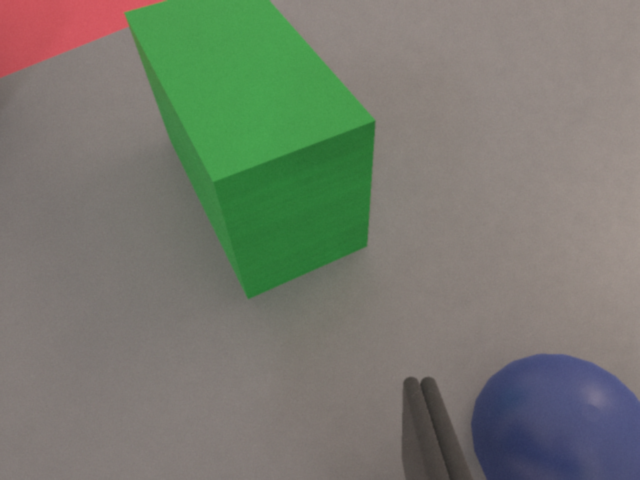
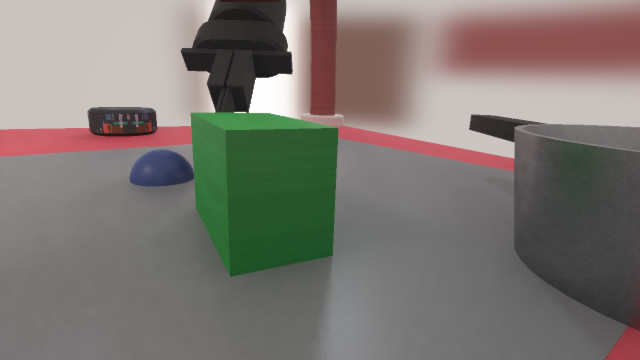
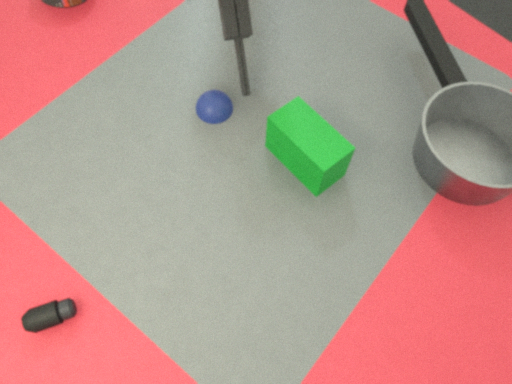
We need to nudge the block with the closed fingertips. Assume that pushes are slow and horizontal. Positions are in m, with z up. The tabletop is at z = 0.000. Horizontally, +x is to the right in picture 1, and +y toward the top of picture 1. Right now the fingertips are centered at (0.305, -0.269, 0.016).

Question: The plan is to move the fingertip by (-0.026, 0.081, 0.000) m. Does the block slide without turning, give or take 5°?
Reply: No

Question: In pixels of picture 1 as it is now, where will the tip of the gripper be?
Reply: (313, 178)

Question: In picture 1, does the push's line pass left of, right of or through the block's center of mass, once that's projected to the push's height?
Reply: Right of it

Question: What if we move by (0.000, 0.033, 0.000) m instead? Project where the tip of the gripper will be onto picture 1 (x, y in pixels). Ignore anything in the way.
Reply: (405, 301)
